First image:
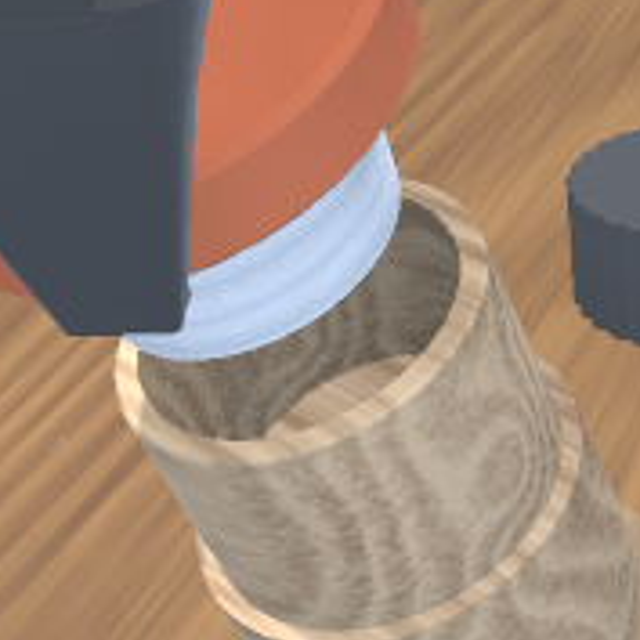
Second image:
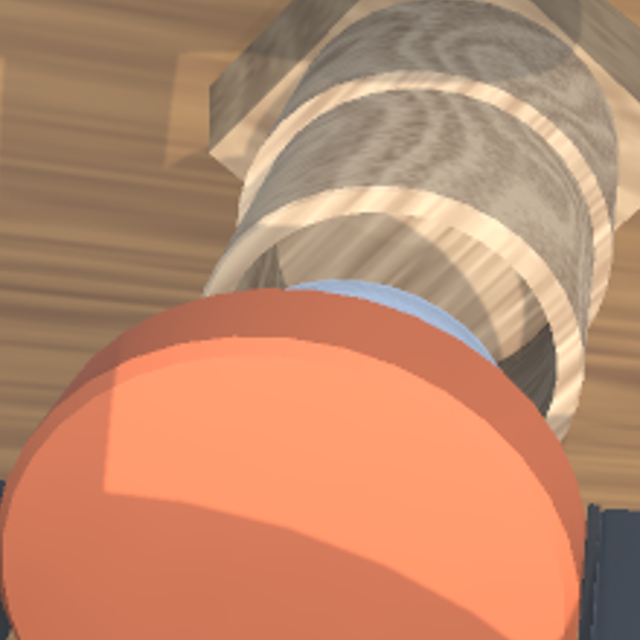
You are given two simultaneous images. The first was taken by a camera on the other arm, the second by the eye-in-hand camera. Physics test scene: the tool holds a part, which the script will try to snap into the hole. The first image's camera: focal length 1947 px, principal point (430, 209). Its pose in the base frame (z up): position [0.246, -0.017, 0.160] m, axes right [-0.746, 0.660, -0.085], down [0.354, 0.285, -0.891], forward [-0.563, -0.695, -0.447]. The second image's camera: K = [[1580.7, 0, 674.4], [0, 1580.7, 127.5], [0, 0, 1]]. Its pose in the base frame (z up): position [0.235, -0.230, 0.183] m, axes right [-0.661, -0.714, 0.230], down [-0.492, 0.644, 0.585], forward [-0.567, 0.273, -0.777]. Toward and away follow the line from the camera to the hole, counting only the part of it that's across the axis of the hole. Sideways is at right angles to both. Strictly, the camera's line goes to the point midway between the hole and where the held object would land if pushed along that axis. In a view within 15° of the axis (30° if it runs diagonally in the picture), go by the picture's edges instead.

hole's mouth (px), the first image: (296, 308)
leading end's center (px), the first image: (249, 236)
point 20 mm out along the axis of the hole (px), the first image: (214, 153)
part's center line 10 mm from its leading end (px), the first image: (204, 159)
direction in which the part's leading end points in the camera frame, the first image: [0.34, 0.70, 0.63]
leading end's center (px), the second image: (355, 422)
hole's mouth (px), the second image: (388, 363)
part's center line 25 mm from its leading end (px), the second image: (284, 600)
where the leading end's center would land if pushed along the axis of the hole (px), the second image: (375, 360)
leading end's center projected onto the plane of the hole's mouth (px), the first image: (292, 318)
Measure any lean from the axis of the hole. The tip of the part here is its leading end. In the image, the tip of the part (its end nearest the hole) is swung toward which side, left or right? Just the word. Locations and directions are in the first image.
right
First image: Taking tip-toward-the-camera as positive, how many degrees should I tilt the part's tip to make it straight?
2 degrees
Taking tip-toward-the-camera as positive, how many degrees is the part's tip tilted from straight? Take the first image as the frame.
-2 degrees
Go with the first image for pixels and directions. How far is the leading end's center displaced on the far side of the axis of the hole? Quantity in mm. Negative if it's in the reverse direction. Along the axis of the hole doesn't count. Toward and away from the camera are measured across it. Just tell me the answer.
-1.1
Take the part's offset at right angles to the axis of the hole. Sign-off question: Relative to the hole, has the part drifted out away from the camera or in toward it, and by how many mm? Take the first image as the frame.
In toward the camera, 1.1 mm
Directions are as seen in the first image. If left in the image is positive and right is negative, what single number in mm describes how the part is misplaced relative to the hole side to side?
+0.7 mm
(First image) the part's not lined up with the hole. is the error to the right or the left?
to the left
